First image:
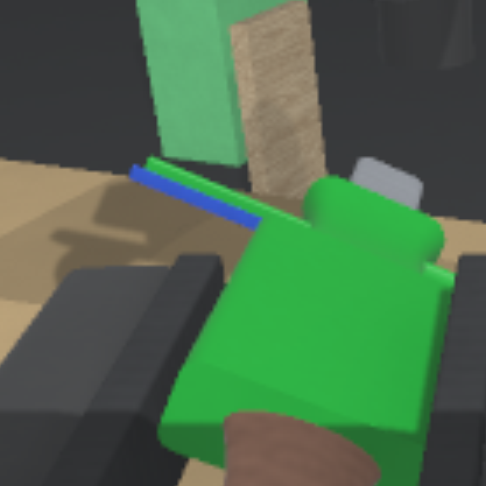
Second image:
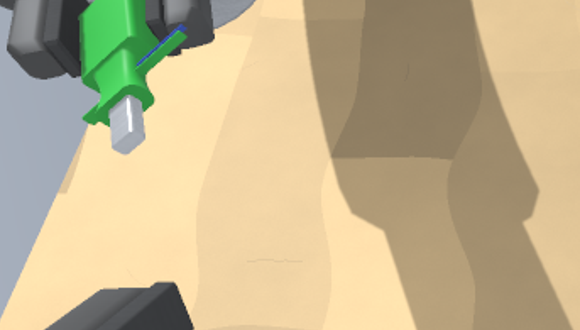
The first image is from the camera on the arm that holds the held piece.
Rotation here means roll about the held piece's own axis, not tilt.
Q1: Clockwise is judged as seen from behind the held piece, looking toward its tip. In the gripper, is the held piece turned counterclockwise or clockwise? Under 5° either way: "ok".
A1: Clockwise

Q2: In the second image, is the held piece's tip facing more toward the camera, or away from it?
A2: Toward

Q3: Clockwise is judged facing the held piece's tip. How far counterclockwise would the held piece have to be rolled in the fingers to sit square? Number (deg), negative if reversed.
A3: -26

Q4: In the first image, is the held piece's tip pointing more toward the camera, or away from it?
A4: Away

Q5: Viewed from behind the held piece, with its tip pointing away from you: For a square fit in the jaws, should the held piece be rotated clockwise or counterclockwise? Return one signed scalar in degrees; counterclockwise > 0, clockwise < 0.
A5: 26
